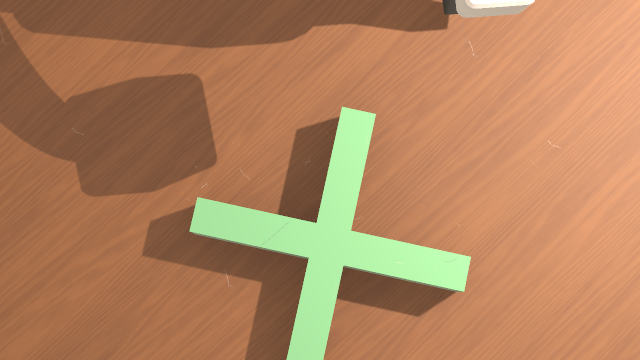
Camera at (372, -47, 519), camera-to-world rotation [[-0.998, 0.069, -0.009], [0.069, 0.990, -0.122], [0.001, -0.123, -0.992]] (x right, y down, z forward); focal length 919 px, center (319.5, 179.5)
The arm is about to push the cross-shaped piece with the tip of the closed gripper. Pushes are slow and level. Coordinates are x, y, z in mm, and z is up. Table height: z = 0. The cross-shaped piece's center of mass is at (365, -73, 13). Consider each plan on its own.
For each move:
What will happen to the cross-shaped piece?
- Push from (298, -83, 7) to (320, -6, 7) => It slides, and turns clockwise by about 40° (seen from above).
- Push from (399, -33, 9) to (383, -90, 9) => It slides, and turns clockwise by about 20° (seen from above).
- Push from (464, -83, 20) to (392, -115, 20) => It slides, and turns clockwise by about 30° (seen from above).
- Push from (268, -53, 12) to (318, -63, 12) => It slides along with almost no turn.
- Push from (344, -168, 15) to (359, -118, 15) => It slides along with almost no turn.
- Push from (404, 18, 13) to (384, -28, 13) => It slides along with almost no turn.
